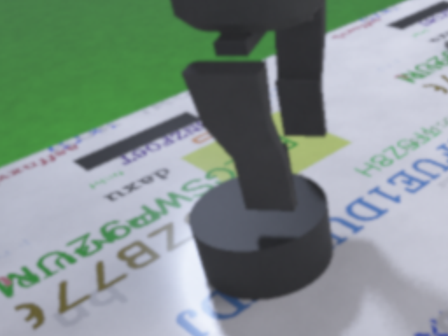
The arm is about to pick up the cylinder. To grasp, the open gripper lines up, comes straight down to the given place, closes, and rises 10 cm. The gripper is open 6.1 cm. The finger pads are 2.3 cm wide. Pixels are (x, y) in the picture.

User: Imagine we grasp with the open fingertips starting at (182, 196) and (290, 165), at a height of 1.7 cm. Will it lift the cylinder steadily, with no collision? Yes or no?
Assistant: No
